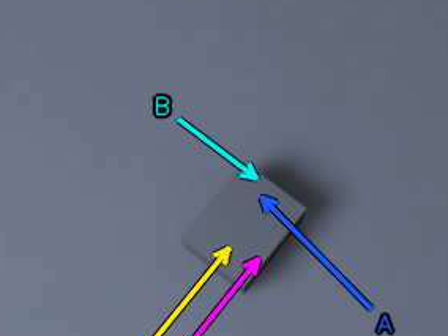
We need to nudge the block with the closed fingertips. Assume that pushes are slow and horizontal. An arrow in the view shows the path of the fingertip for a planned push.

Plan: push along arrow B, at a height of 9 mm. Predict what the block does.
It slides, and turns clockwise by about 50° (seen from above).
